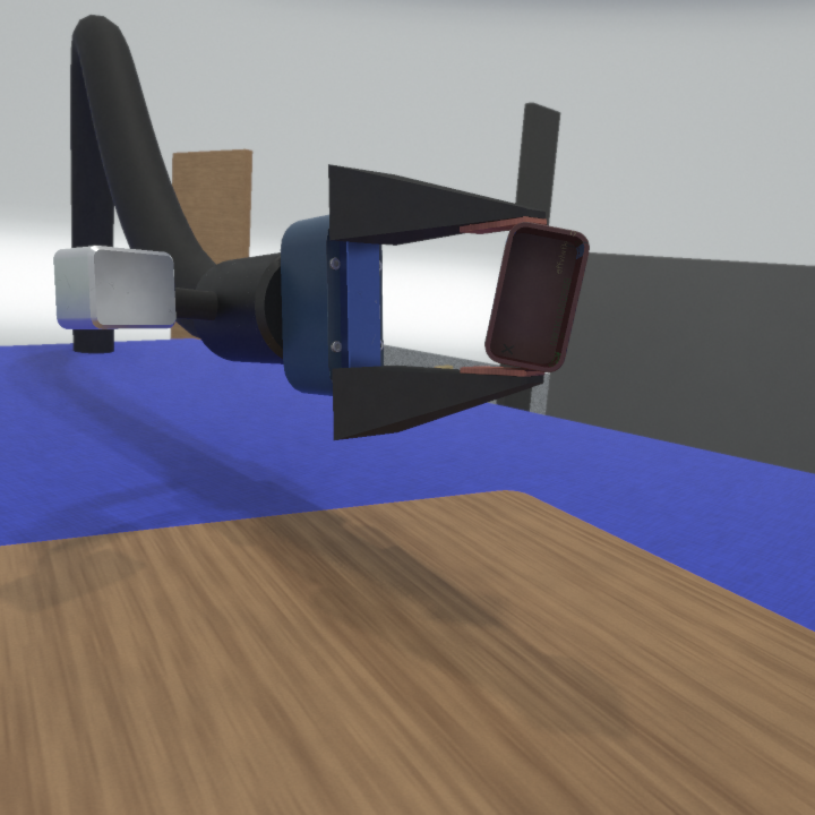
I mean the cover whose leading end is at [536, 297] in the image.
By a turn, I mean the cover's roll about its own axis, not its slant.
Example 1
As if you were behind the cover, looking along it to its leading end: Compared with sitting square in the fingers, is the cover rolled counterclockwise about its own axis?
Yes
